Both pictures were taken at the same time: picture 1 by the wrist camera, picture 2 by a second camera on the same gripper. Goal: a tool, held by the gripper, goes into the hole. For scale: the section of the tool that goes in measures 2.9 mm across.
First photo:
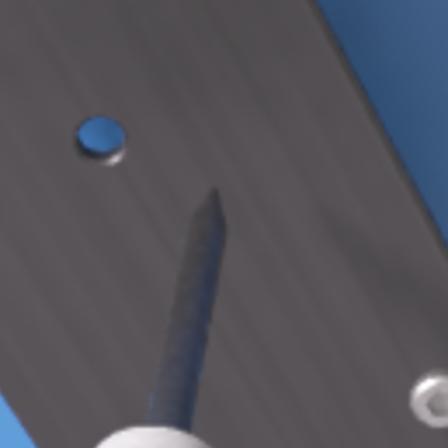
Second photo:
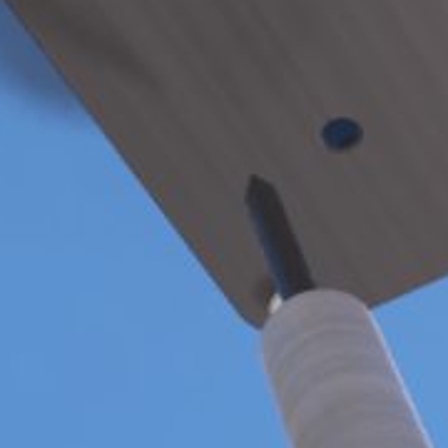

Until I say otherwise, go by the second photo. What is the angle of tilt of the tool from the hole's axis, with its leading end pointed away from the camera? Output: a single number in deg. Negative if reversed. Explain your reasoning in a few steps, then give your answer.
Leading end at (252, 175)
30 mm back along its center line: (322, 352)
If it were straight, that would be at (274, 420)
The difference has a component of 55.3 px towards the camera
At about 10.02 px/mm, that's 55.3 / 10.02 = 5.5 mm
Its tail end leans asin(5.5 / 30) = 11° that way, so its leading end points away from the camera
So: 11
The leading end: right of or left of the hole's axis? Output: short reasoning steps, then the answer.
Leading end at (252, 175), hole at (340, 135)
Gap along the axis ≈ 6.1 mm
Pushed straight in, it lands at (249, 134)
Its miss has a component of 90.9 px left
Scale that way ≈ 11.3 px/mm
Offset = 90.9 / 11.3 = 8.0 mm
So: Left
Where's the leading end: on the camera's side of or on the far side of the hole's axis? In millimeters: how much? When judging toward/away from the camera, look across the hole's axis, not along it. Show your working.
The second photo: leading end at (252, 175), hole at (340, 135)
The first photo: leading end at (214, 189), hole at (100, 141)
Let g be the gap along the axis, d the offset away from the second photo's camera, and s the offset to the right in the second photo
s ≈ -8.0 mm
In the second photo it looks 2.3 mm out along the axis: 0.59 g + 0.8 d + 0.03 s = 2.3
In the first photo it looks 2.7 mm out along the axis: 0.46 g - 0.88 d + 0.15 s = 2.7
Solving: g = 6.0 mm, d = -1.3 mm
So: Camera's side, 1.3 mm
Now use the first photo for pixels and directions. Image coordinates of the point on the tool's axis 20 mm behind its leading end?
(176, 384)
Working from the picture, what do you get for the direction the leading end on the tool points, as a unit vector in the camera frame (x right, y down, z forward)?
[0.15, -0.76, 0.63]
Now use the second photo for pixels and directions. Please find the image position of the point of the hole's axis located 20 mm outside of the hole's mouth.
(362, 281)
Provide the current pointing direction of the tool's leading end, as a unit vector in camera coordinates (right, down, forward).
[-0.15, -0.40, 0.90]
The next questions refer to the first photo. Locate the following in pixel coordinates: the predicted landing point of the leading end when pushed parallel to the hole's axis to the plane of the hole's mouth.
(214, 148)
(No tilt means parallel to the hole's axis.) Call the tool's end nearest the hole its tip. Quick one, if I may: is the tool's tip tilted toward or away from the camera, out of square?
Toward
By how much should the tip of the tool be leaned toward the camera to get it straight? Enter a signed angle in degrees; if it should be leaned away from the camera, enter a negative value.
-12°
